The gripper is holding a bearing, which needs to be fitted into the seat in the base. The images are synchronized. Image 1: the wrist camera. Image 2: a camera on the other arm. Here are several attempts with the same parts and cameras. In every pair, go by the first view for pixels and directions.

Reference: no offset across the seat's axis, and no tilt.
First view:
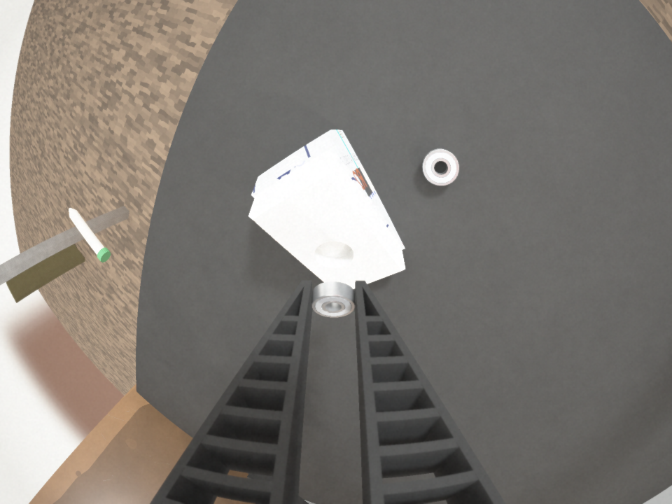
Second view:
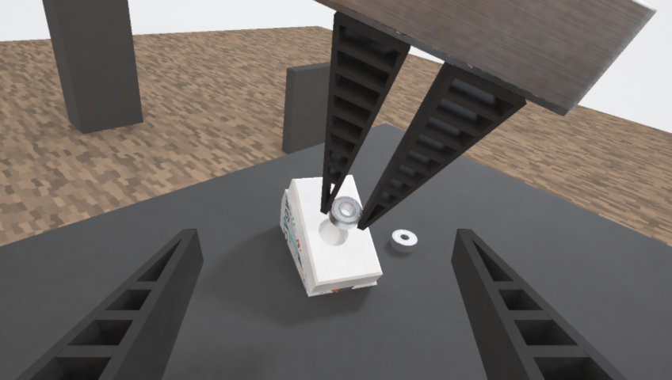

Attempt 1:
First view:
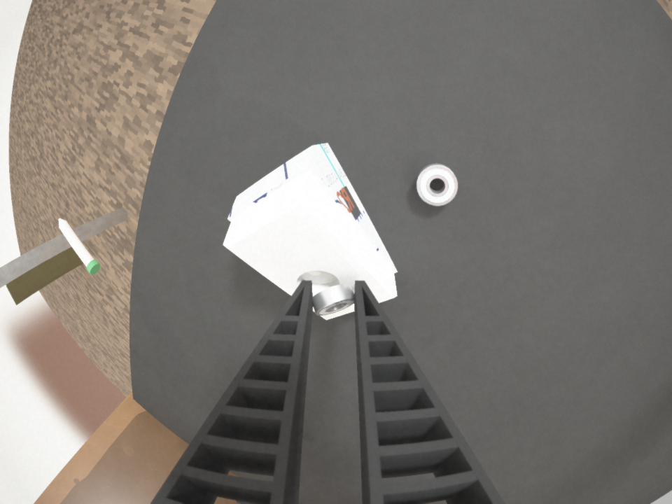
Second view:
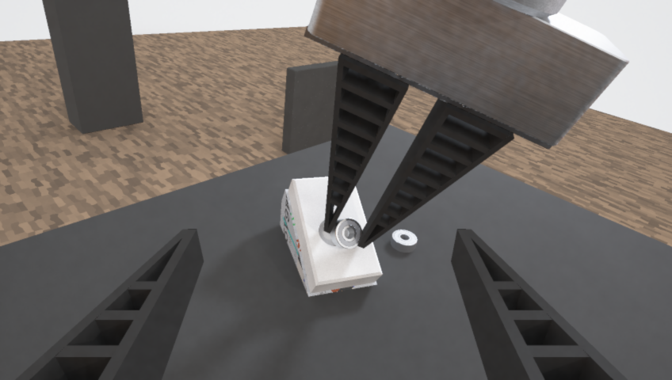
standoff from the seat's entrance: 0.52 cm

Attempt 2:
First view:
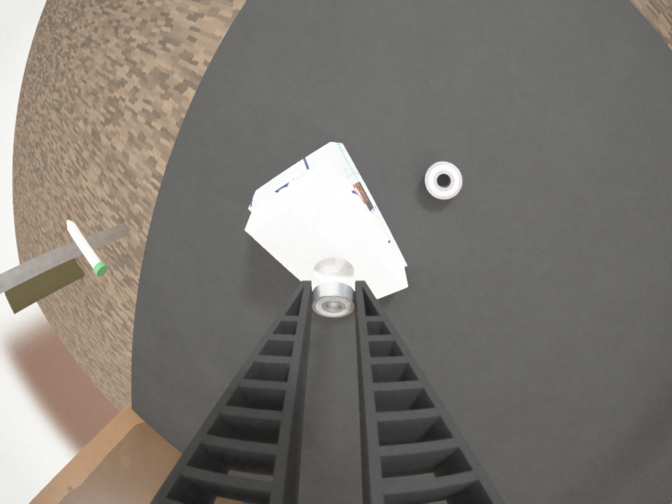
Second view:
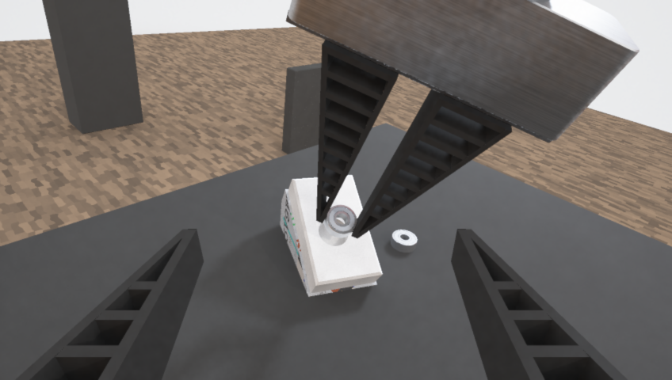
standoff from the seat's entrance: 1.42 cm

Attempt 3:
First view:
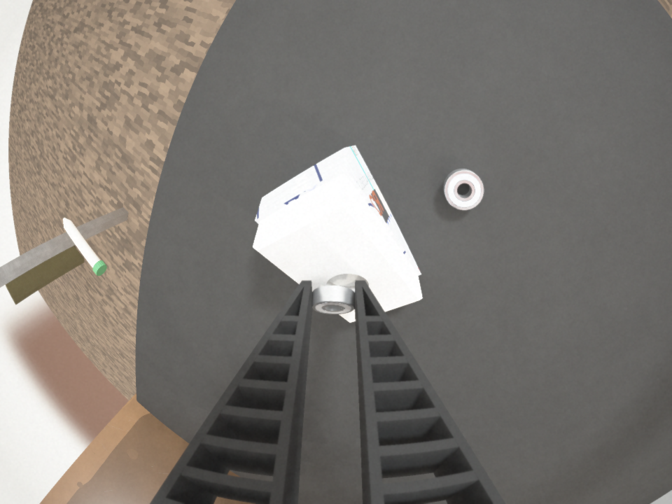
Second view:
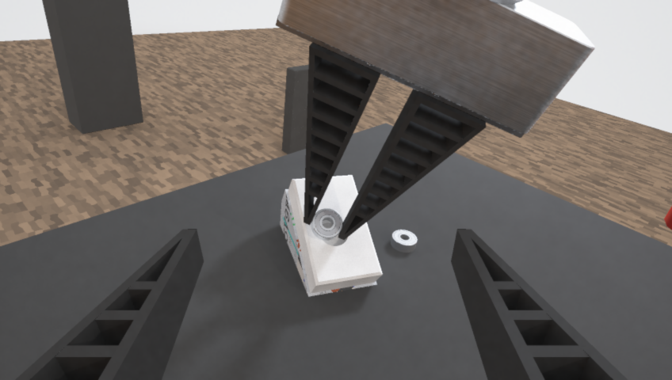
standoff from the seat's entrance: 0.40 cm
